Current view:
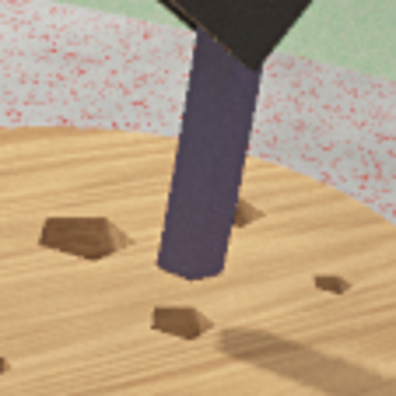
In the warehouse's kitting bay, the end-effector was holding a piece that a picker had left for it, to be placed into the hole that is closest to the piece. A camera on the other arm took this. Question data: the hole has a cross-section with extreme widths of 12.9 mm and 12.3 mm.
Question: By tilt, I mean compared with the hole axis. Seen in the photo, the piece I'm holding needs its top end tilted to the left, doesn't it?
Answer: Yes
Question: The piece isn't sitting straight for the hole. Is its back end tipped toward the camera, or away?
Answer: Away
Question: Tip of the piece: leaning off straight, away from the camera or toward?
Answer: Toward
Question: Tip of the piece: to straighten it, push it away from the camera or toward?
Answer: Away
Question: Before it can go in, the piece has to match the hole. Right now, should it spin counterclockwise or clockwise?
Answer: counterclockwise
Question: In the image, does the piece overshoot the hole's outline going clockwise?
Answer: Yes.
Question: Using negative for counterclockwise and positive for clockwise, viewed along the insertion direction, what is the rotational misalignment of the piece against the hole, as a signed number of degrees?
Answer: +10.6°
